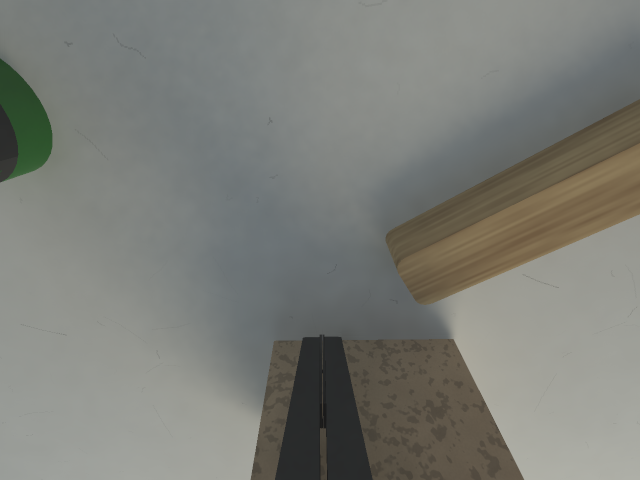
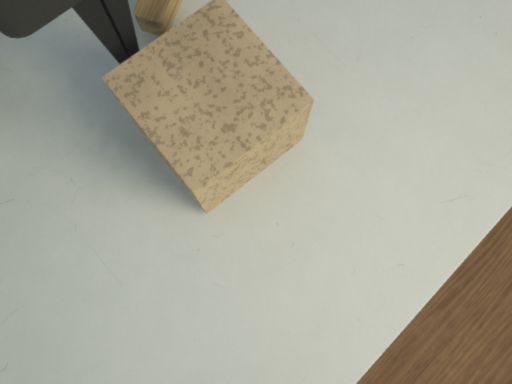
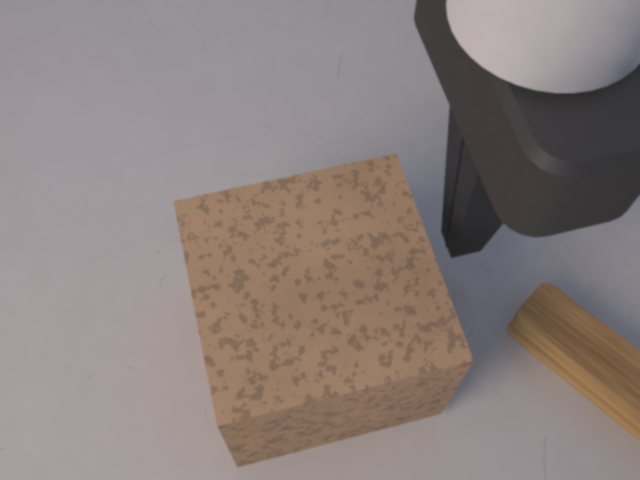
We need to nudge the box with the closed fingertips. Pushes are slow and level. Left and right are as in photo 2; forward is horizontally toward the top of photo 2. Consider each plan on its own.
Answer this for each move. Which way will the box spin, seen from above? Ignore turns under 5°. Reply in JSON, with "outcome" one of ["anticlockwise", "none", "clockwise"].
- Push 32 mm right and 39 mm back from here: {"outcome": "anticlockwise"}
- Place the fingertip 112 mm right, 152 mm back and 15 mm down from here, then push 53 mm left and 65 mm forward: {"outcome": "clockwise"}
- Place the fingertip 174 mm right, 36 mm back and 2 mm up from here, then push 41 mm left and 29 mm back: {"outcome": "clockwise"}
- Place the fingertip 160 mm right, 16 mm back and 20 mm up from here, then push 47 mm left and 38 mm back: {"outcome": "clockwise"}
